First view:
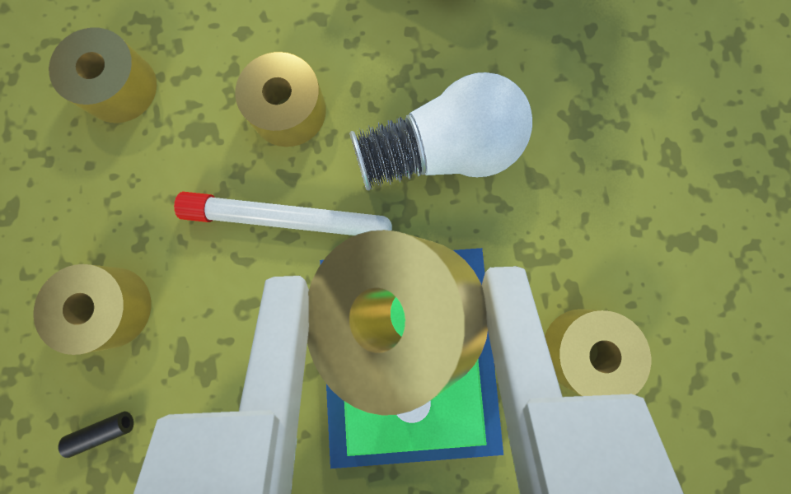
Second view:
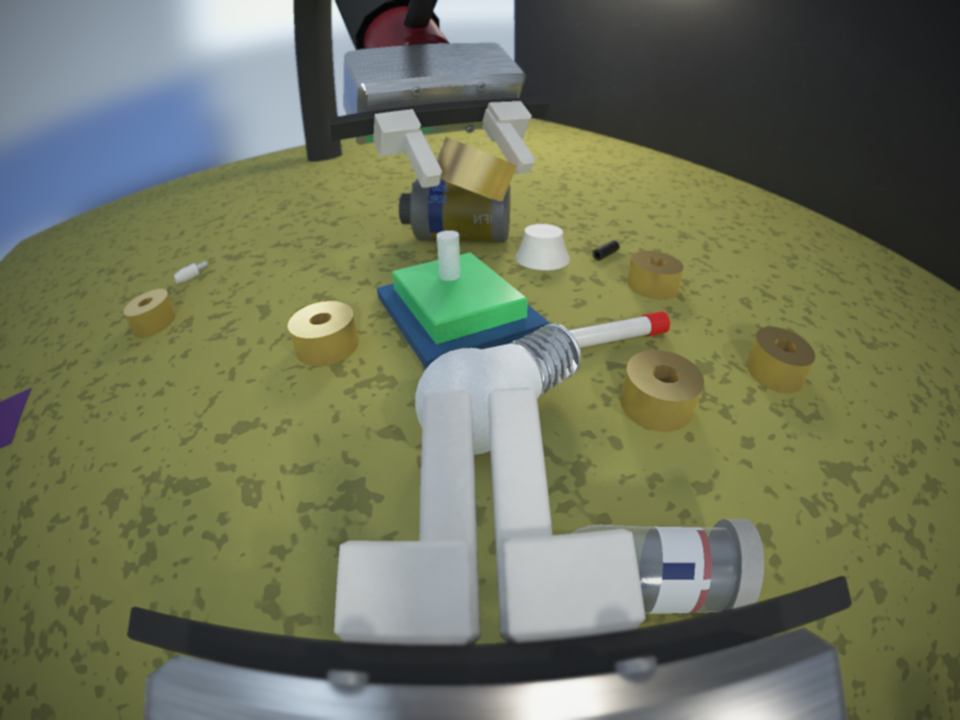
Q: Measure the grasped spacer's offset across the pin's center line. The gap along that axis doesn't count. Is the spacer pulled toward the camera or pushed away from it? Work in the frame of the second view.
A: pulled
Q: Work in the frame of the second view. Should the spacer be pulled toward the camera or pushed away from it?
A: pushed
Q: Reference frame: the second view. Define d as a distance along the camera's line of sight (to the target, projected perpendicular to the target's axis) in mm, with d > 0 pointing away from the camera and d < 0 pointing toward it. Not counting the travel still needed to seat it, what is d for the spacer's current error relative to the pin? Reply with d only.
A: -28
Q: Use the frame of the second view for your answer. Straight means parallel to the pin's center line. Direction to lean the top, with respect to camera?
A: Toward the camera.
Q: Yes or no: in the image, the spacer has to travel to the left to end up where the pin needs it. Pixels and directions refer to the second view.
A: Yes
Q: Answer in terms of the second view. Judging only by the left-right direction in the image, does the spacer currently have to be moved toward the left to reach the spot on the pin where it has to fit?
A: Yes
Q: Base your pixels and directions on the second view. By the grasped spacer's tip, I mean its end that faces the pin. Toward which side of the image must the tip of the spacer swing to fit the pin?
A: Right
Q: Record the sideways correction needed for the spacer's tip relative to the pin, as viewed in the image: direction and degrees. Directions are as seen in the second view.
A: Right, 25°
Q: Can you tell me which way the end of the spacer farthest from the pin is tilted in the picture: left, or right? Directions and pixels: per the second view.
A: Right
